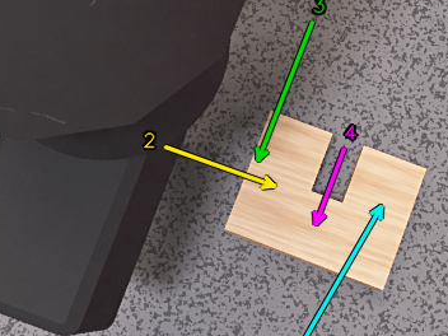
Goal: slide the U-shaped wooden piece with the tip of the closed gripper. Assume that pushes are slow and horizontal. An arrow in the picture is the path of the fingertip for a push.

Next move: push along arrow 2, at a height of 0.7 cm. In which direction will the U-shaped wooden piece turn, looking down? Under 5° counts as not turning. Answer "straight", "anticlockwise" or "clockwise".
straight
